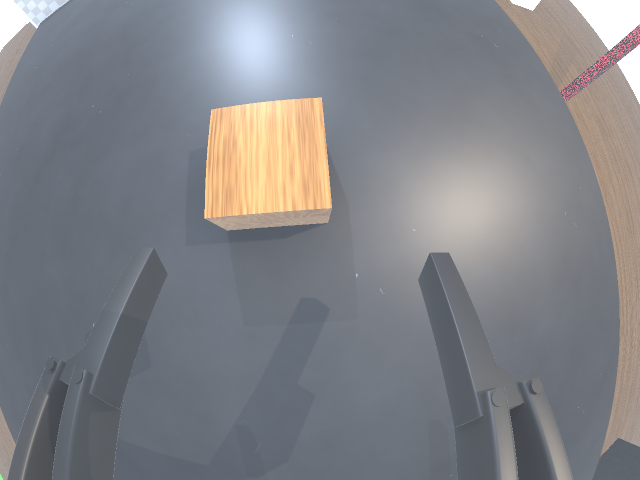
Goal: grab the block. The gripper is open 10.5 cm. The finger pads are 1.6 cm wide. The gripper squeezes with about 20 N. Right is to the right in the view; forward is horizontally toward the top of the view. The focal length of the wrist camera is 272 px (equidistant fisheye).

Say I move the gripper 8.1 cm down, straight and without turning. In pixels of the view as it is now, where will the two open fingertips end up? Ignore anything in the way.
(222, 268) and (376, 271)

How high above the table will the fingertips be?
-1.6 cm

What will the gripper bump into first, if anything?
The table

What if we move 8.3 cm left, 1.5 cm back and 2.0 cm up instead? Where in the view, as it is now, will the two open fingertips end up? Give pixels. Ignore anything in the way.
(22, 283) and (186, 312)
